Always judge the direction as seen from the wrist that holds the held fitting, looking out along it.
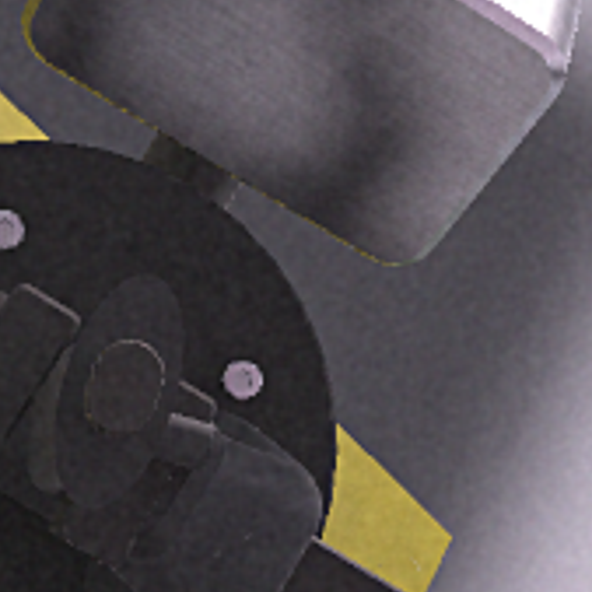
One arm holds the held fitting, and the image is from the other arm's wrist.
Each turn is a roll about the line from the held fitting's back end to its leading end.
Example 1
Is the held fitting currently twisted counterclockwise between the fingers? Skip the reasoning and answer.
no

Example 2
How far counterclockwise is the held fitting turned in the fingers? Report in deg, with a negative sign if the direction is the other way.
-15
